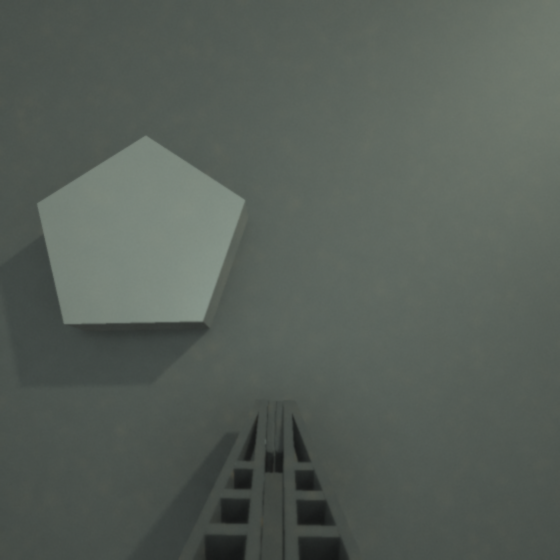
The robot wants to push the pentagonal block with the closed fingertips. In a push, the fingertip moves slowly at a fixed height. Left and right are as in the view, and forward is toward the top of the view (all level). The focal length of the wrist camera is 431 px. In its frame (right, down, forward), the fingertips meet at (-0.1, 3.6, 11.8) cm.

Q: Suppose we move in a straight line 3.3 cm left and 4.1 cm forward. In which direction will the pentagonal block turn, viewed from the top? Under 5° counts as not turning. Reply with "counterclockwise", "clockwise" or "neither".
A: neither
